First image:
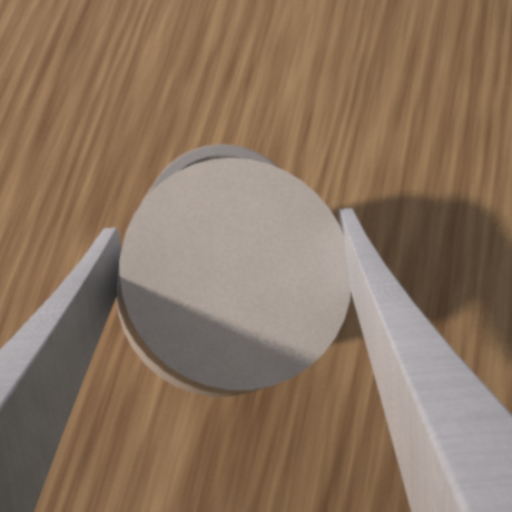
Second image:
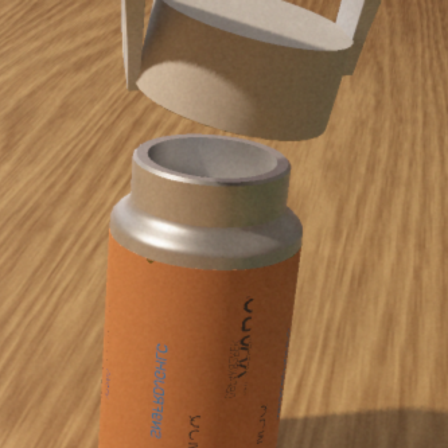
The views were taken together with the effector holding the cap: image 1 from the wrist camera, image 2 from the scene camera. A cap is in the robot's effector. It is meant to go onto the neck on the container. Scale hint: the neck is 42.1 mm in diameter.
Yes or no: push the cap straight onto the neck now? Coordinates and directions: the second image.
No. Swing the cap's top 9.9° left, pivoting on its bottom. Move the cap 0.3 cm left and 2.6 cm farther from the camera. Then push it straight on.
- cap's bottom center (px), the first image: (222, 288)
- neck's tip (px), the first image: (223, 212)
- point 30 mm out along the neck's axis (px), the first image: (223, 168)
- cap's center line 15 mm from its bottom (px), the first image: (234, 274)
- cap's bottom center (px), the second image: (230, 102)
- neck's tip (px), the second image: (212, 156)
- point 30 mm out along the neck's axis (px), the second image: (222, 42)
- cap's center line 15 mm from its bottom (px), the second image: (247, 41)
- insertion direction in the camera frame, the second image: [-0.06, 0.88, 0.48]
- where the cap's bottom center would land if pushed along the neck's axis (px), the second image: (222, 190)
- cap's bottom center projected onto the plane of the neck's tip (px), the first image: (221, 309)
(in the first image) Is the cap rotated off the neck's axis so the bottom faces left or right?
left
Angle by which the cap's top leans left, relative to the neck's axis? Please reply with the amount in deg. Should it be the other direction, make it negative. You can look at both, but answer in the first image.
-9.6
